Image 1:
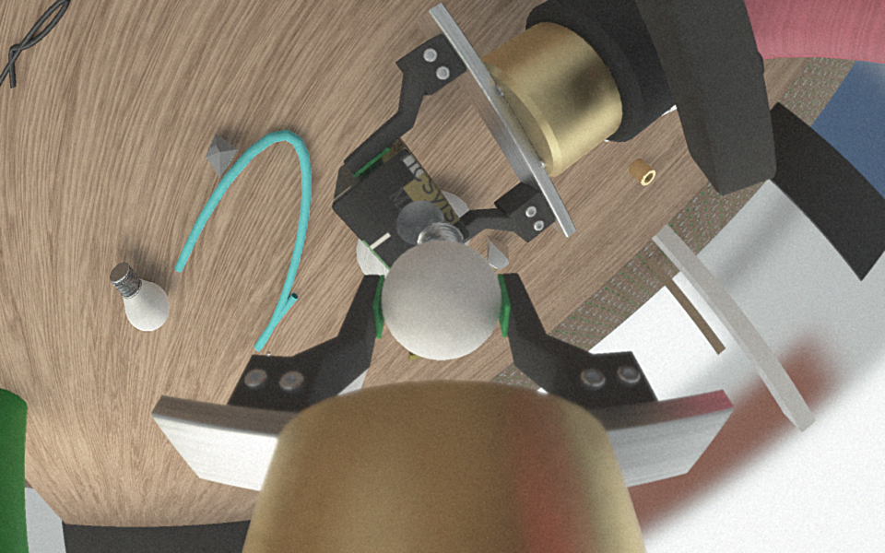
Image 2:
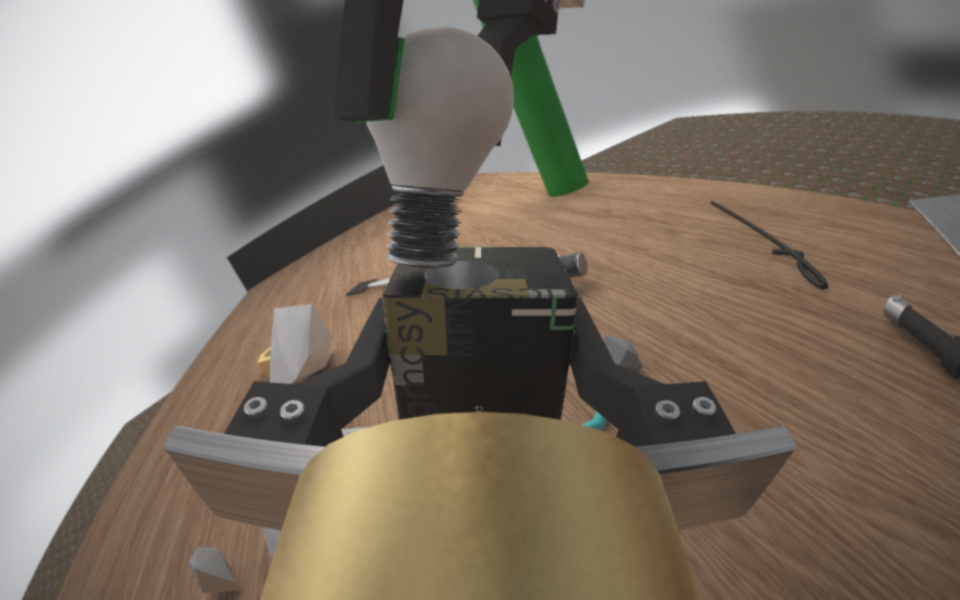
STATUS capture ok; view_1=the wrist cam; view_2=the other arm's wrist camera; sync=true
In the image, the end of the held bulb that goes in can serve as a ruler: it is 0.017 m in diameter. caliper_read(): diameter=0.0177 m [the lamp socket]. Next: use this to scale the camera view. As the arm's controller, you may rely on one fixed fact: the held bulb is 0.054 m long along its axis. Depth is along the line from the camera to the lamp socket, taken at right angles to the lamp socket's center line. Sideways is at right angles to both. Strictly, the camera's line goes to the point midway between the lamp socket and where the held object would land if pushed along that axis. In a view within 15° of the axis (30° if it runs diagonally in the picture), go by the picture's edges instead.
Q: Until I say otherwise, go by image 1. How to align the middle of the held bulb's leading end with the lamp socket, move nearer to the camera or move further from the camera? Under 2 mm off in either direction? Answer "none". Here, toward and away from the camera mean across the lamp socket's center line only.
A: nearer

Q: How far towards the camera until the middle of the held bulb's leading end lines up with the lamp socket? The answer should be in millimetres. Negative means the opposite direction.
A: 8

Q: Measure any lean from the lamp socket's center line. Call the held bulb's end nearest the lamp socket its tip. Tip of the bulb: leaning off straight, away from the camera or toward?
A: Away

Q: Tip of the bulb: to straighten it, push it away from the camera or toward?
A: Toward

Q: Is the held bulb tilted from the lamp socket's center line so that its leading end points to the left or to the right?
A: right

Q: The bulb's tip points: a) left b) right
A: b

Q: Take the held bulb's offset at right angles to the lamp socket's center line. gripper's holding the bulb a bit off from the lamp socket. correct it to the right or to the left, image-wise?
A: to the left
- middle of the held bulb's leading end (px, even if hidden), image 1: (440, 242)
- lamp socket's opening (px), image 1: (420, 223)
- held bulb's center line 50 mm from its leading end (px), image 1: (441, 328)
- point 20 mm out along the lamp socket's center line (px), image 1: (430, 247)
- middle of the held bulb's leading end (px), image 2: (421, 260)
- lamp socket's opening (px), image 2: (461, 273)
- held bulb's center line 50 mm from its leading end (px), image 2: (445, 46)
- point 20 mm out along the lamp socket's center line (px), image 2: (459, 190)
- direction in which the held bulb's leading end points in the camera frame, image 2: [-0.11, 0.95, 0.28]
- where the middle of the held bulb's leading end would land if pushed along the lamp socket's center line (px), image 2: (422, 277)
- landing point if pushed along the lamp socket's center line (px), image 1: (438, 237)
